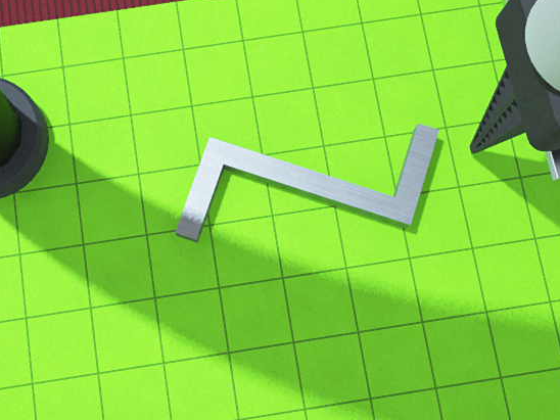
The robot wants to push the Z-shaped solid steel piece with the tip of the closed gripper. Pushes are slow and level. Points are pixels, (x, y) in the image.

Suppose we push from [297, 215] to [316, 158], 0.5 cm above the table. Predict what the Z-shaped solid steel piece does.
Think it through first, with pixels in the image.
In the image, it goes mostly up.
The center of mass is at [308, 183].
The push's line passes through the center of mass.
Pushing up, through the center of mass, slides it with almost no turn.
Answer: It slides along with almost no turn.
